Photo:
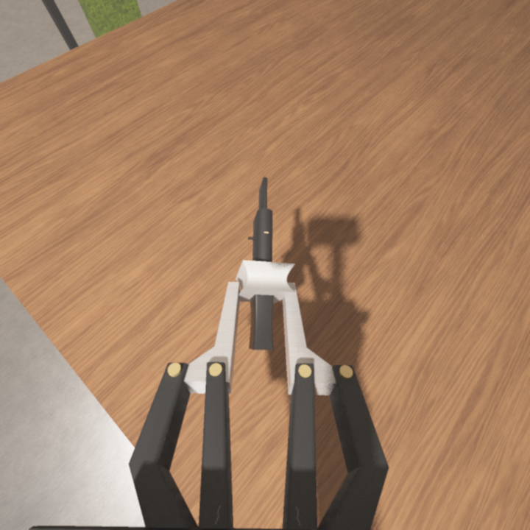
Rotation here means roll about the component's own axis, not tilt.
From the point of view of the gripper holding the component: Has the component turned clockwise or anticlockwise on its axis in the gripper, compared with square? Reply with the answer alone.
Clockwise
